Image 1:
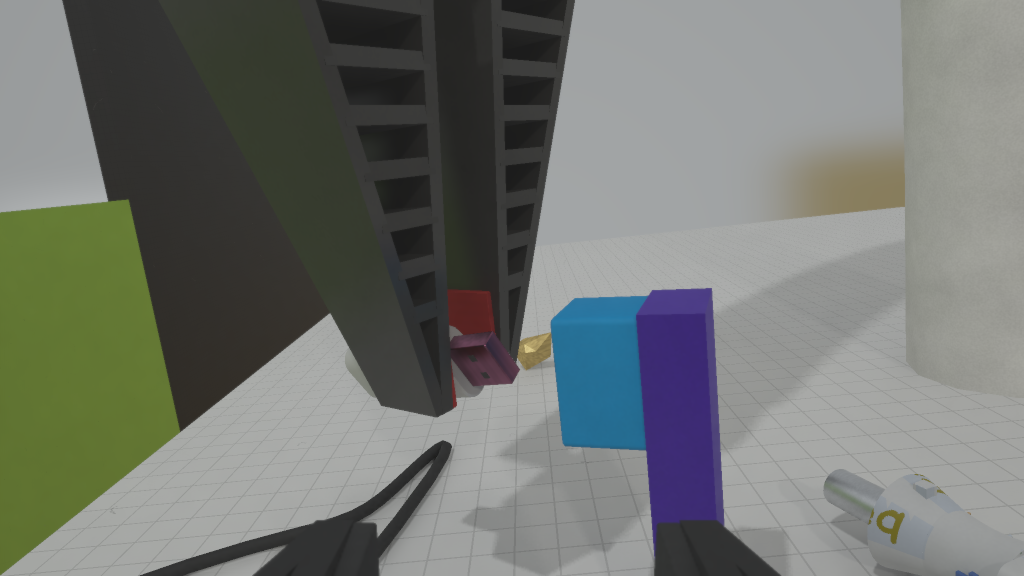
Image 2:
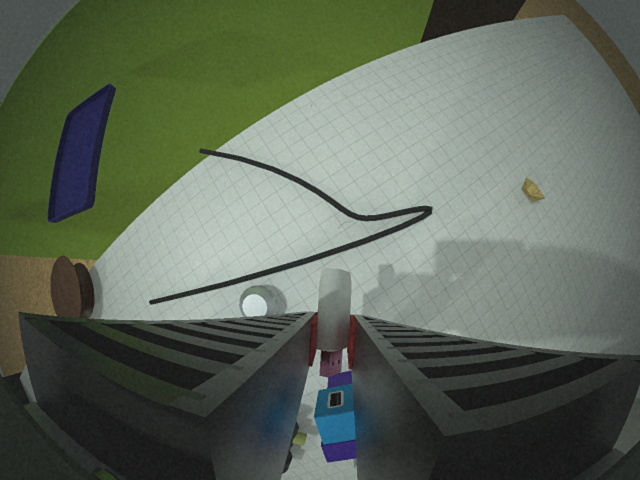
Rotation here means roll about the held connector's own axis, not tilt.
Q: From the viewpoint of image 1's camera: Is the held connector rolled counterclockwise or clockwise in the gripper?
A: Counterclockwise
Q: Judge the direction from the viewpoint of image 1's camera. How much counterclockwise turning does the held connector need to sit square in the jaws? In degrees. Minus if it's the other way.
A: -28
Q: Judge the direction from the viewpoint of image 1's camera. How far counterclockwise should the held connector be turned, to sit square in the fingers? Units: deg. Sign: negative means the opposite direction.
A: -28
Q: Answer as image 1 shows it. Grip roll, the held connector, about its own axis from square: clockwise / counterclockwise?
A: Counterclockwise
